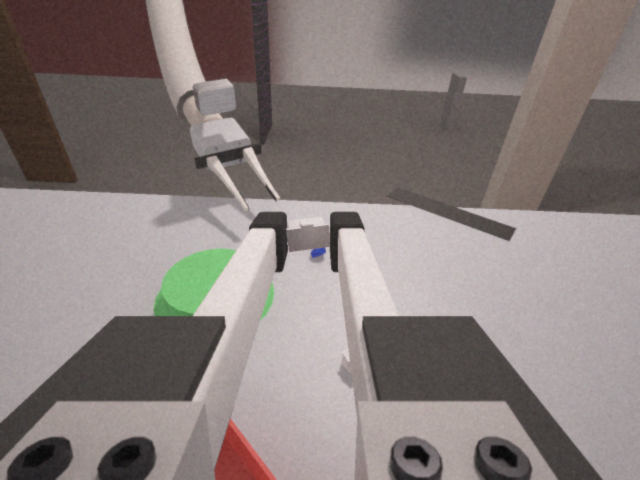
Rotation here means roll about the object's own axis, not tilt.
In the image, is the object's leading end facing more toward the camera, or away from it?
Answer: Away
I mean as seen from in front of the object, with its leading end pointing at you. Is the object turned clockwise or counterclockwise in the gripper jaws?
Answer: Clockwise
